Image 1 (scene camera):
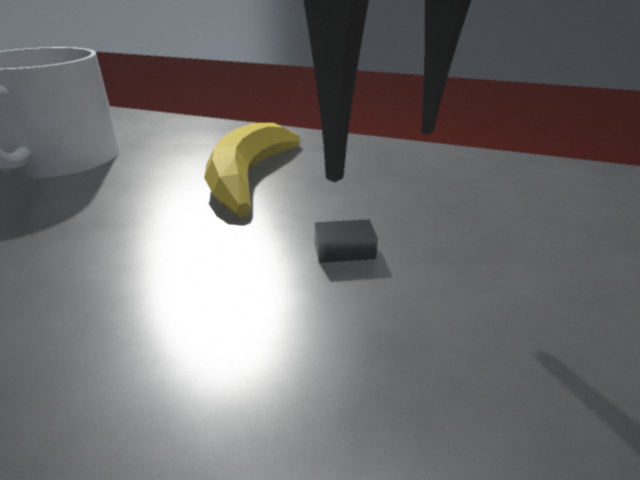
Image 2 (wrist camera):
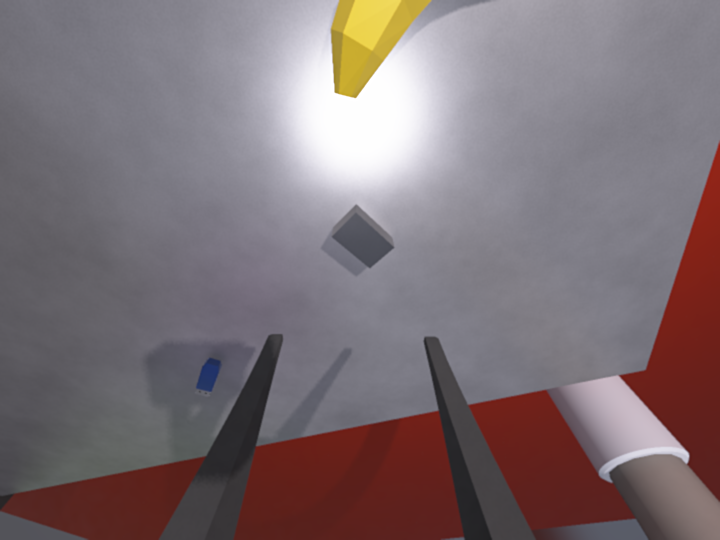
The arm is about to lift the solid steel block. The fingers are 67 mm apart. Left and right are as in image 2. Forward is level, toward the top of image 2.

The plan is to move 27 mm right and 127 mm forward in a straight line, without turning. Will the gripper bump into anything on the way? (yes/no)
no
